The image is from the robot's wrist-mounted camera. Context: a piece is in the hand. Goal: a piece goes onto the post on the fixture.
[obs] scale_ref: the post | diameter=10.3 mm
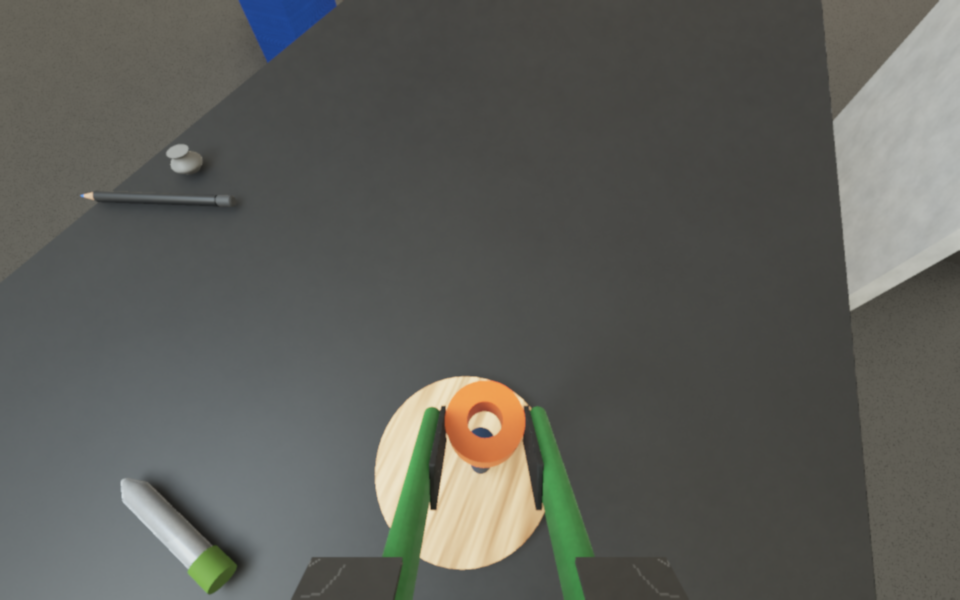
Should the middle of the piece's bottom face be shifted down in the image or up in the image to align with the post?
Down
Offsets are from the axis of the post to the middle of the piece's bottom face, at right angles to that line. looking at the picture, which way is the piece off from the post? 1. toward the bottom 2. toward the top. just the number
2
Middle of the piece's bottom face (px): (484, 428)
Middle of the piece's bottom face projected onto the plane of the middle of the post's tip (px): (484, 435)
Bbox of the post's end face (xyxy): [466, 427, 495, 457]
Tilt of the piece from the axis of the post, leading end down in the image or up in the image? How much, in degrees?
Down, 0.1 degrees
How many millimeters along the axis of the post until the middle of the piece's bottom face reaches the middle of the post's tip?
Hard to tell when looking along the axis: roughly 4 to 20 mm. A side view would help.
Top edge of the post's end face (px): (480, 427)
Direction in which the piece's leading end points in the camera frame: [0.00, 0.50, 0.87]
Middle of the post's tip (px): (480, 441)
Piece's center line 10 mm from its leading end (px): (484, 421)
